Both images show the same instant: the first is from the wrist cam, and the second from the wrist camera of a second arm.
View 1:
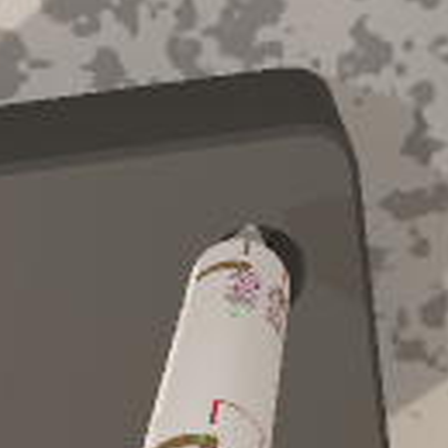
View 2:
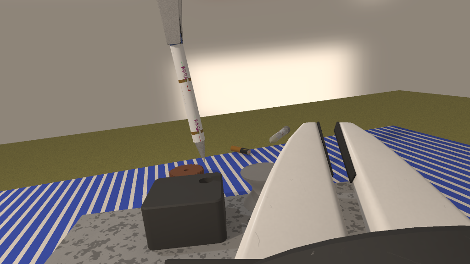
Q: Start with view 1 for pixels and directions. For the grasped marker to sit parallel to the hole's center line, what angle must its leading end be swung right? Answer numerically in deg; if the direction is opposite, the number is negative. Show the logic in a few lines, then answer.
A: Leading end at (251, 228)
50 mm back along its center line: (227, 350)
If it were straight, that would be at (271, 344)
The difference has a component of 44.5 px left
At about 8.28 px/mm, that's 44.5 / 8.28 = 5.4 mm
Its back end leans asin(5.4 / 50) = 6° that way, so its leading end points right
Final answer: -6
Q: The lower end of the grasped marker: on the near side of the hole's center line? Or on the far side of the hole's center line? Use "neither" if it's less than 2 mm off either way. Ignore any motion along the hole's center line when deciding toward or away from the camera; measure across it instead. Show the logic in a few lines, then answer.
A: View 1: leading end at (251, 228), hole at (256, 273)
View 2: leading end at (204, 162), hole at (205, 180)
Let g be the gap along the axis, d the offset away from view 1's camera, and s the offset to the right in view 1
s ≈ 0.4 mm
In view 1 it looks -6.6 mm out along the axis: 0.31 g + 0.95 d = -6.6
In view 2 it looks 19.4 mm out along the axis: 0.92 g - 0.39 d - 0.02 s = 19.4
Solving: g = 15.9 mm, d = -12.2 mm
Final answer: near side
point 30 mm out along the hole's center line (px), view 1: (267, 338)
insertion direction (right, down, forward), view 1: [-0.01, -0.31, 0.95]
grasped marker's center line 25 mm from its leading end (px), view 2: (199, 141)
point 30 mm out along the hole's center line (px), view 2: (202, 154)
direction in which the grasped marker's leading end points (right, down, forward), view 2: [0.19, 0.95, 0.25]
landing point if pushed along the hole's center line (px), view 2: (206, 176)
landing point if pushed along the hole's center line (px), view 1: (246, 199)
